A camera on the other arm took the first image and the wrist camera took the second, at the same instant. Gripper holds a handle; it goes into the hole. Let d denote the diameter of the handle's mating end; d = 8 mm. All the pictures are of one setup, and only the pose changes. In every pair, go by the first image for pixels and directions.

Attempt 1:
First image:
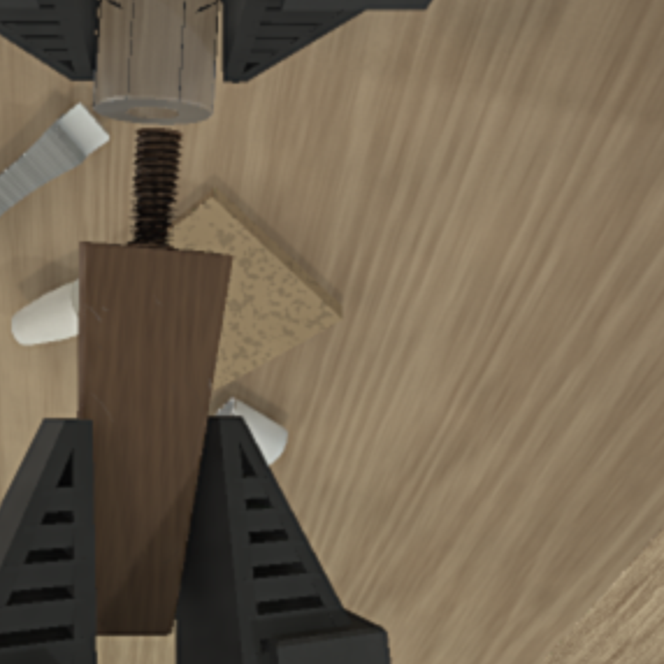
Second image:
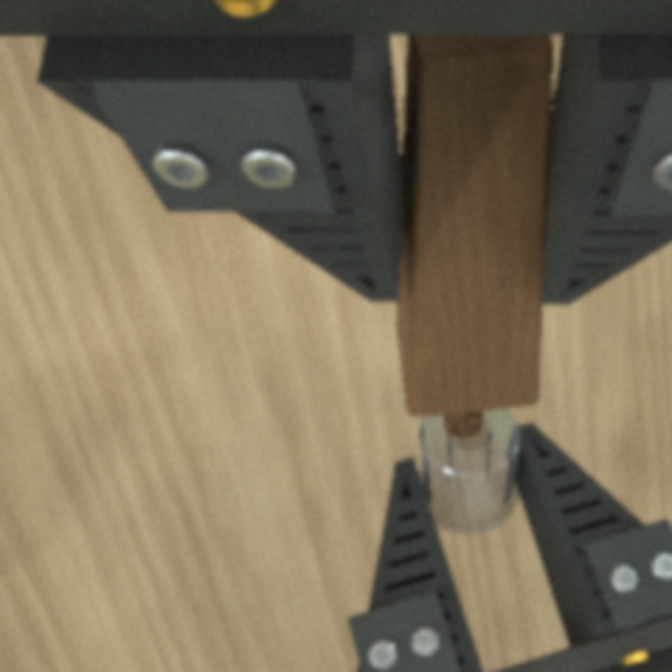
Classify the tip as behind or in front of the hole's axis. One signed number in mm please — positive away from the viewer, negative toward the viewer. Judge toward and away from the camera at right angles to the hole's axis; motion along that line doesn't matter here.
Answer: 0.4
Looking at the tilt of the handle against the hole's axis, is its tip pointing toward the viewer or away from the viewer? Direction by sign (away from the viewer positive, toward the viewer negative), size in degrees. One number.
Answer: -1

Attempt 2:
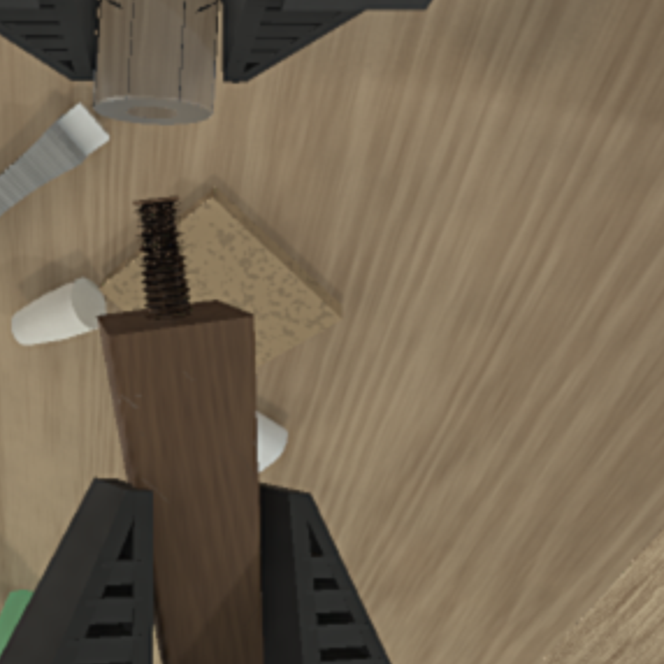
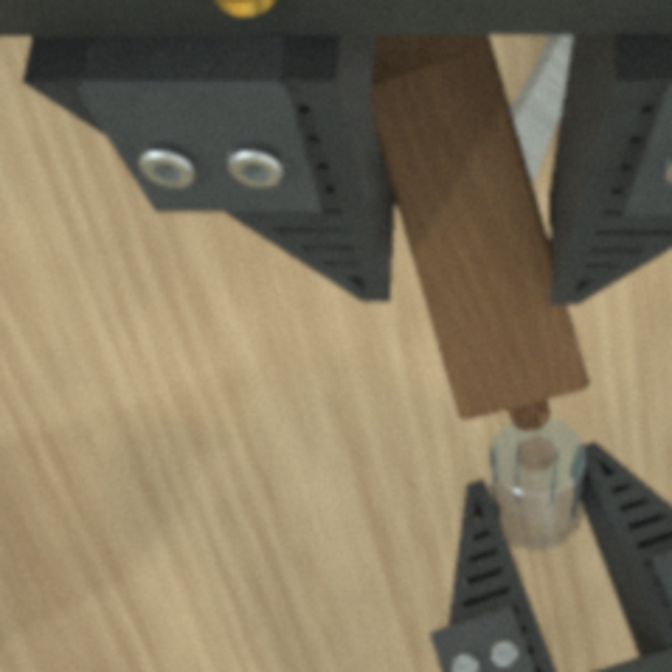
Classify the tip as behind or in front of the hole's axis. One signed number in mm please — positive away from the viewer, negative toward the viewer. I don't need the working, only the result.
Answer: 0.5
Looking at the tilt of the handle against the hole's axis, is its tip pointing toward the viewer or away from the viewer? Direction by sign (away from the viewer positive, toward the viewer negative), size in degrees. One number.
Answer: -3

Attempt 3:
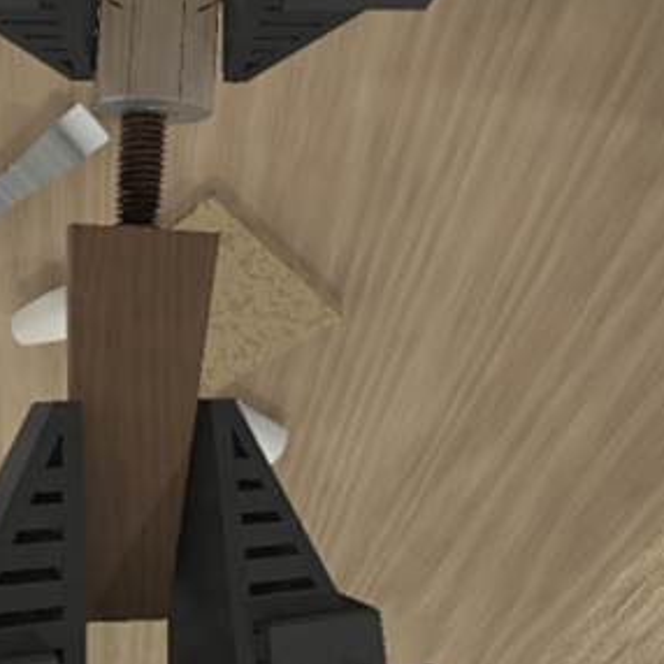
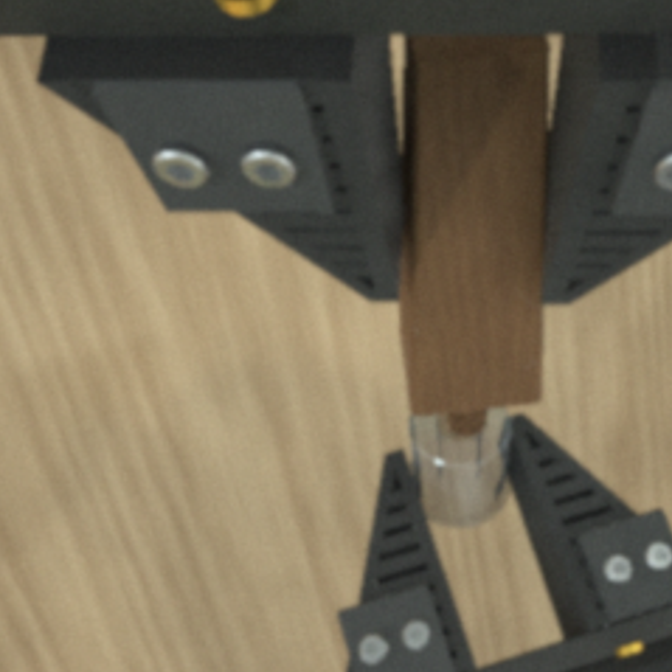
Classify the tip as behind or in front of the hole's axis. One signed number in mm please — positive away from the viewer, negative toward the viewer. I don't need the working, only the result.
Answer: -0.1
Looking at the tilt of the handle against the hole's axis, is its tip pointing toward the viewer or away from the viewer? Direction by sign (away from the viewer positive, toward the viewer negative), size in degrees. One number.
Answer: 0

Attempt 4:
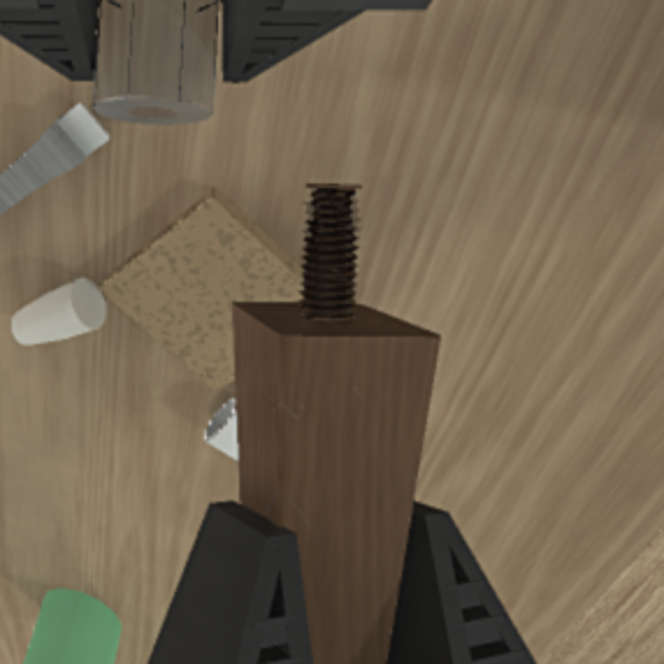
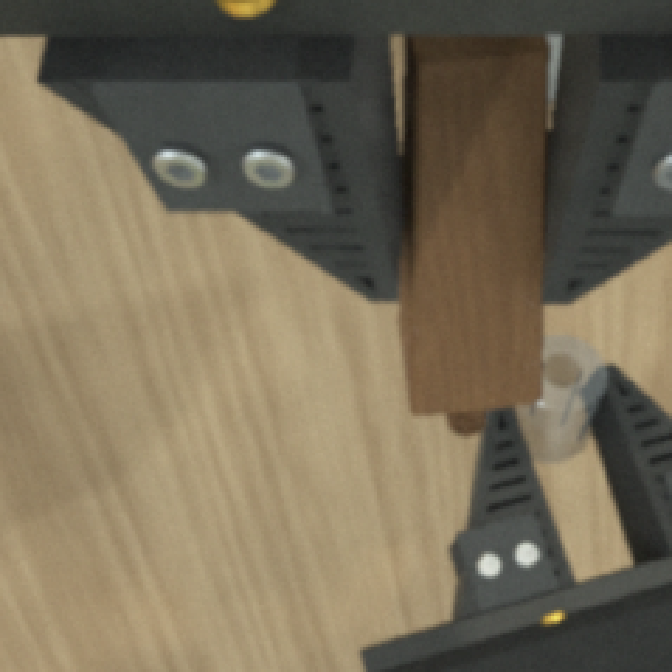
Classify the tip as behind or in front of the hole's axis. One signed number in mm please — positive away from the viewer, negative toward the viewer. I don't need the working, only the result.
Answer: -8.6
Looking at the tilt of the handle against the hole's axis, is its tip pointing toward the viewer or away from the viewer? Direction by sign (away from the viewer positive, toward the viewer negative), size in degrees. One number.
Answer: -6
